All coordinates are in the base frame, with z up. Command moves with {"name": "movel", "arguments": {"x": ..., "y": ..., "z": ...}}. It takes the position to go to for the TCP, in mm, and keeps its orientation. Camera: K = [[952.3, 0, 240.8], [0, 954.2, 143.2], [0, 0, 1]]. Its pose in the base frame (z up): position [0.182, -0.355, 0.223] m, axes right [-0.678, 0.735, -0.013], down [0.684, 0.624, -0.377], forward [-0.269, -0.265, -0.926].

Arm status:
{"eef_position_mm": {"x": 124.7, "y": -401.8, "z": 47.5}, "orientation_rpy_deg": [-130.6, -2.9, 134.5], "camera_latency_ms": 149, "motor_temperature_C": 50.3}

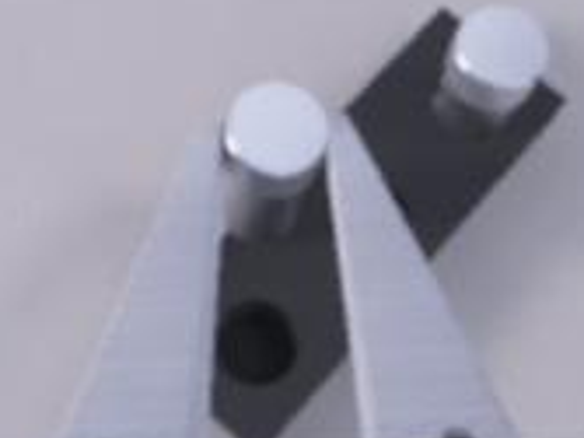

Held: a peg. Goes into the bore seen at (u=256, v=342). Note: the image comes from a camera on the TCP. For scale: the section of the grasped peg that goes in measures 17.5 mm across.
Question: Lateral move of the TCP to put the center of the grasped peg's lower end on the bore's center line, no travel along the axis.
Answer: {"name": "movel", "arguments": {"x": 147.5, "y": -381.5, "z": 47.5}}
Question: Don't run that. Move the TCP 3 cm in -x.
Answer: {"name": "movel", "arguments": {"x": 94.7, "y": -401.8, "z": 47.5}}
